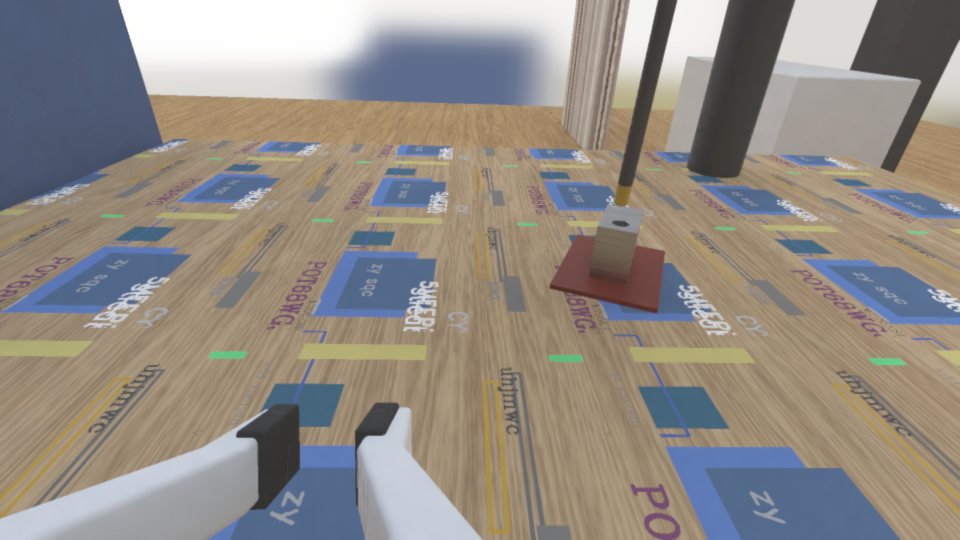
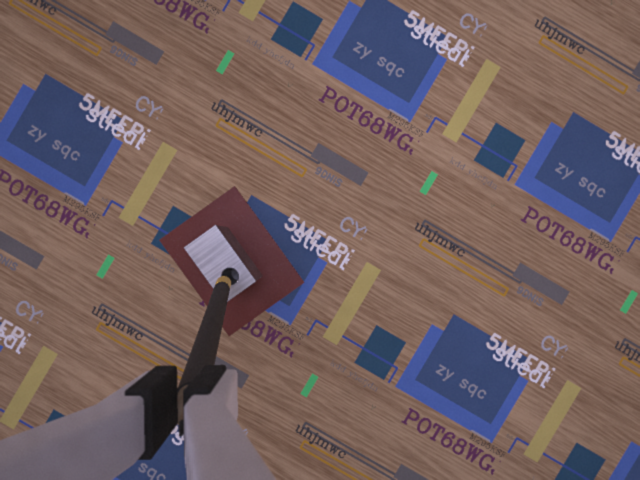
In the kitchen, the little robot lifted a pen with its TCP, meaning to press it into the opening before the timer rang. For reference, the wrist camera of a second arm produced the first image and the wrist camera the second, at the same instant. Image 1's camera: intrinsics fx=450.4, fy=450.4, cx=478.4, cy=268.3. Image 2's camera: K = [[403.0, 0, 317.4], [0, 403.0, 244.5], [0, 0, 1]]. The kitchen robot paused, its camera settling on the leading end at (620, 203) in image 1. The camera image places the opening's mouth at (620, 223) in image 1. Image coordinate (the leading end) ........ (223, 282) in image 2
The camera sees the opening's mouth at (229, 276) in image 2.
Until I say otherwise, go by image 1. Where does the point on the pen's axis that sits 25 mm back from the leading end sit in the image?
(628, 168)
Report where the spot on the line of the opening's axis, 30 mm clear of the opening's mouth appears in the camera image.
(629, 178)
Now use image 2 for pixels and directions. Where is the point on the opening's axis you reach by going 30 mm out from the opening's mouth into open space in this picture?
(218, 281)
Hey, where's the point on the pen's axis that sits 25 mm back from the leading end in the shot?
(220, 294)
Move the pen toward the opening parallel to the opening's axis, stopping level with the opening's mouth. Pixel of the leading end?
(228, 280)
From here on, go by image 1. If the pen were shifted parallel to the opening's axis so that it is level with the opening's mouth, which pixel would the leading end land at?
(616, 223)
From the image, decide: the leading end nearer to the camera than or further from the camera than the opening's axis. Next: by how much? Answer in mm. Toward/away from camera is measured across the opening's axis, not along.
1.5 mm nearer
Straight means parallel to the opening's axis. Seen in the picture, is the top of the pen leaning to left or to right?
right
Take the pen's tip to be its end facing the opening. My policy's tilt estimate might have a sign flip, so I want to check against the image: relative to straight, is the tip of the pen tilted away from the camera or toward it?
The tip is tilted away from the camera.
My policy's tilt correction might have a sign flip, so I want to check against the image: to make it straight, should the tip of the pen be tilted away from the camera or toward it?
The tip should be tilted toward the camera.
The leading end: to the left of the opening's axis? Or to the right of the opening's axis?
left
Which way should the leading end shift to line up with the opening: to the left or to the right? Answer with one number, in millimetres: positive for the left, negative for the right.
-2.4
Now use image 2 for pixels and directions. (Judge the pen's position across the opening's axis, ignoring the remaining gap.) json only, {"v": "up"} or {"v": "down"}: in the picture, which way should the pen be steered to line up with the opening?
{"v": "up"}
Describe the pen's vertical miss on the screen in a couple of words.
Too far down
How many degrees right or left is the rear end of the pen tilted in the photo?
9° right.
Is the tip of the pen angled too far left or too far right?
Too far left
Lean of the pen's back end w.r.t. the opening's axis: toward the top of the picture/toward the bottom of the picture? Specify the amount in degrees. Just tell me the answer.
8° down
